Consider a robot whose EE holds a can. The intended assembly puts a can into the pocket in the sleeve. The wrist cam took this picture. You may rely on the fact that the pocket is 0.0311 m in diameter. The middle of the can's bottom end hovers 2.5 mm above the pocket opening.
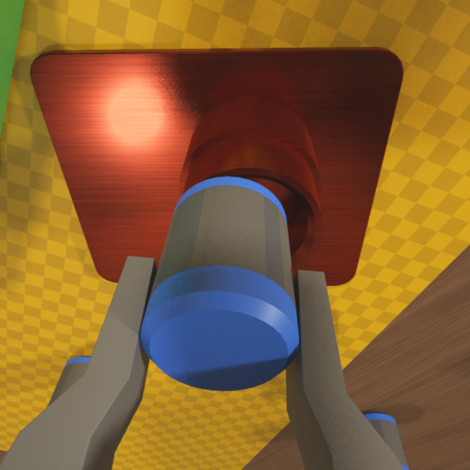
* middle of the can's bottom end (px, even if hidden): (230, 221)
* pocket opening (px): (249, 232)
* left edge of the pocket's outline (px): (190, 229)
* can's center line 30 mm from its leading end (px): (222, 315)
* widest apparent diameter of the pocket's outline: 118 px
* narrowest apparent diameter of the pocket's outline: 92 px
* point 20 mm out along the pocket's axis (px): (248, 288)
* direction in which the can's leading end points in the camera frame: [0.04, -0.63, 0.78]
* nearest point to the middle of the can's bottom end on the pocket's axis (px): (248, 238)
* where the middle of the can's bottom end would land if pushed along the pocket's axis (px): (230, 215)
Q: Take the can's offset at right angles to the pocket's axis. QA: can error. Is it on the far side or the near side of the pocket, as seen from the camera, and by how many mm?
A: Near side, 5 mm
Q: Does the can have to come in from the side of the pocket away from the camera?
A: No
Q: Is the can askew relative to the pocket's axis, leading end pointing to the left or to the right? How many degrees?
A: 0°
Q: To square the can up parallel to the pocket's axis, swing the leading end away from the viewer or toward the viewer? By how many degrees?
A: 0°
